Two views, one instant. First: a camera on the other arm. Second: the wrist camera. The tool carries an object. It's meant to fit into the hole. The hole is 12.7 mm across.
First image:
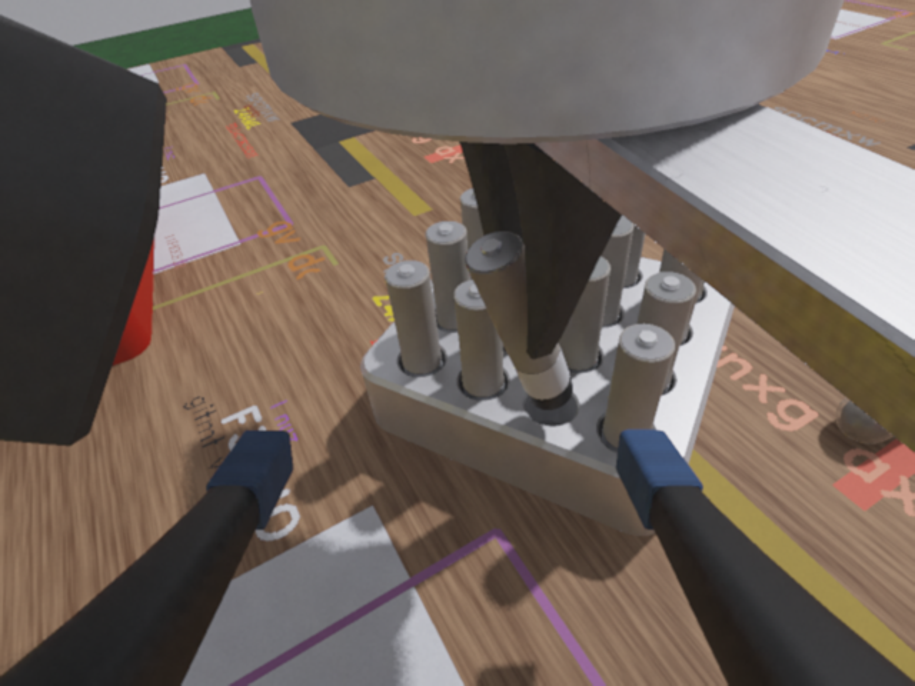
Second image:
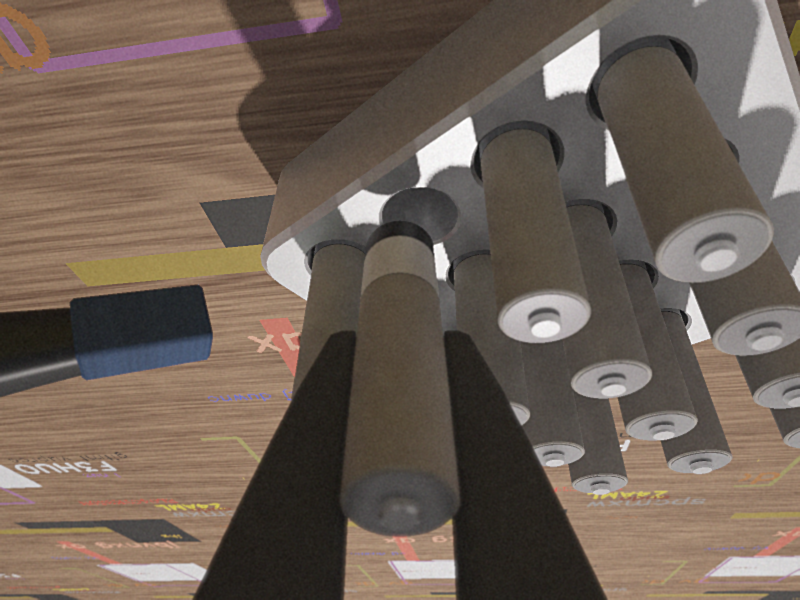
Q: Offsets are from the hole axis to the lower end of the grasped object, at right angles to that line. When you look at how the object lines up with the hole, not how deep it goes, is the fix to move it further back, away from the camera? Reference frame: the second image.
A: Yes

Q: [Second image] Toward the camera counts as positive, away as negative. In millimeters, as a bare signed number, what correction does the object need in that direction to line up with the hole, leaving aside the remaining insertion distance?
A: -2.1

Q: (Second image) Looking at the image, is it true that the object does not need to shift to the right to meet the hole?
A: No

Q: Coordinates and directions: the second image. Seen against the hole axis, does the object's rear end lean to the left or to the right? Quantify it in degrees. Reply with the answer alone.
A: Right, 1.3°

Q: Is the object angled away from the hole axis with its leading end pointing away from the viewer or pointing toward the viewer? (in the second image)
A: Away

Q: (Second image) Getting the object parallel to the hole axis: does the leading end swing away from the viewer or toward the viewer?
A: Toward

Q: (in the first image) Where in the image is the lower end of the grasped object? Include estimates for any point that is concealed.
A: (550, 391)

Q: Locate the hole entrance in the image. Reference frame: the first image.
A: (551, 404)

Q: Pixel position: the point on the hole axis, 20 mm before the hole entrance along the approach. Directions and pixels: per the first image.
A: (554, 346)

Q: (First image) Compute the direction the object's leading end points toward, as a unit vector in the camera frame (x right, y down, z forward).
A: [0.35, 0.62, 0.71]

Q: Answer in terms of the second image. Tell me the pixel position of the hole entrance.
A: (419, 218)

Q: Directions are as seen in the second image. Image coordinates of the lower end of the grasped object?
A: (400, 250)

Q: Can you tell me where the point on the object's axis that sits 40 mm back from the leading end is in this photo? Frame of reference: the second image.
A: (400, 468)

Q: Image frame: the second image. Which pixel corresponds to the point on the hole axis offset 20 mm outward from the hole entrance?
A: (419, 316)

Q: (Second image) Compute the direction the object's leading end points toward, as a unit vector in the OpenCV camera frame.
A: [0.00, -0.58, 0.81]

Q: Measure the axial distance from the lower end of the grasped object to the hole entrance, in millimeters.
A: 9.1 mm

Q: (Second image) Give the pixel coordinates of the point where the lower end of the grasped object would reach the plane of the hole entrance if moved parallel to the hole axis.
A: (401, 209)

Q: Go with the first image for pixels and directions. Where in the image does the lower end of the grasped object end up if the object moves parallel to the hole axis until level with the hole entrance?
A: (549, 416)

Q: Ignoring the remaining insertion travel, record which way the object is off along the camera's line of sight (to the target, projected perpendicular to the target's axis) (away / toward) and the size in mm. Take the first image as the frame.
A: Toward, 3.7 mm
